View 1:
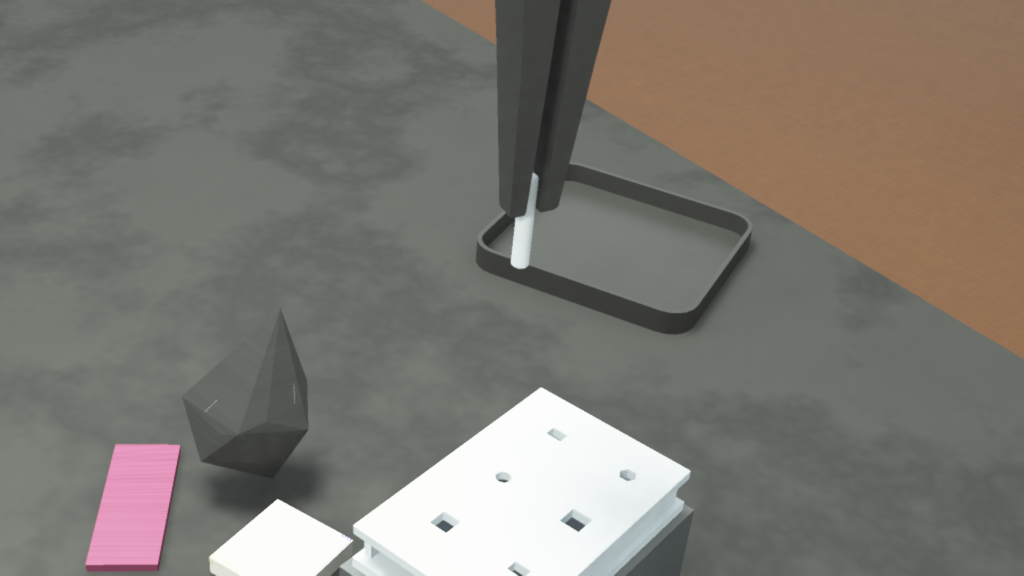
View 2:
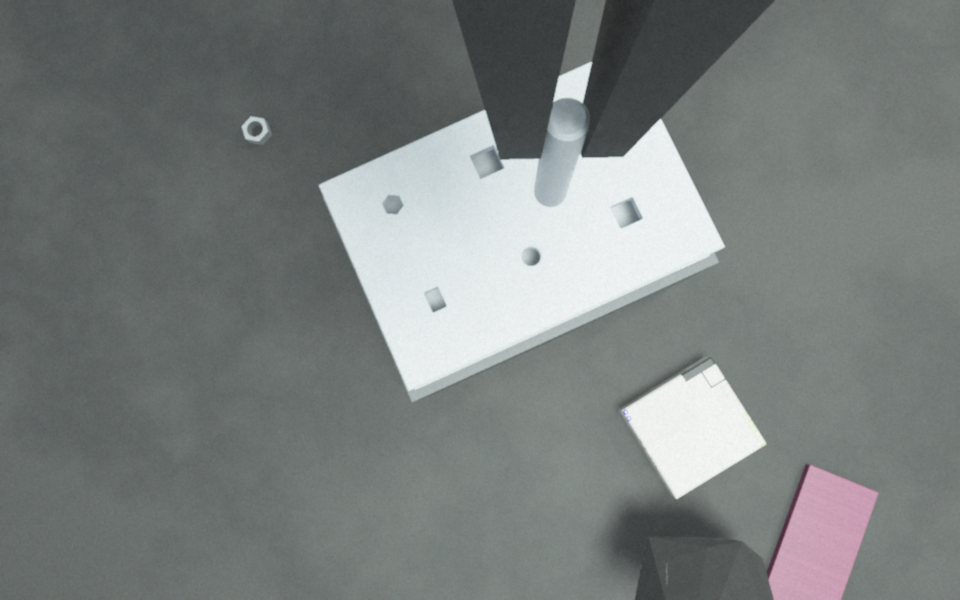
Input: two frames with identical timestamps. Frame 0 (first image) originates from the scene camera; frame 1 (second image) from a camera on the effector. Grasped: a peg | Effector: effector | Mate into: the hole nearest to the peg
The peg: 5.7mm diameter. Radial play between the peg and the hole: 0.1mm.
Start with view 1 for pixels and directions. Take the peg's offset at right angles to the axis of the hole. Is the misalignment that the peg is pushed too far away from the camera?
Yes
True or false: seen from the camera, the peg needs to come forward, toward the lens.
True
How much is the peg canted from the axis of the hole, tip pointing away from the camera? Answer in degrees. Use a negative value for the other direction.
1
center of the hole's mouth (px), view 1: (503, 476)
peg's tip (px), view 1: (519, 264)
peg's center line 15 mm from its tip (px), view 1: (524, 224)
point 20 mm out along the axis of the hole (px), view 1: (508, 432)
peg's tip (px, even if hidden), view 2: (550, 192)
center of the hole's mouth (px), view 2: (531, 256)
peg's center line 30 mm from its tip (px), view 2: (565, 125)
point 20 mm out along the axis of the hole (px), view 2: (533, 243)
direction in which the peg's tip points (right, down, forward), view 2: [0.03, 0.12, 0.99]
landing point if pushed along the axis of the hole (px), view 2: (531, 268)
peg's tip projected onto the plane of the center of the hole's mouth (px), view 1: (498, 469)
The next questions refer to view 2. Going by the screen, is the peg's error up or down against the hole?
The error is down on the screen.
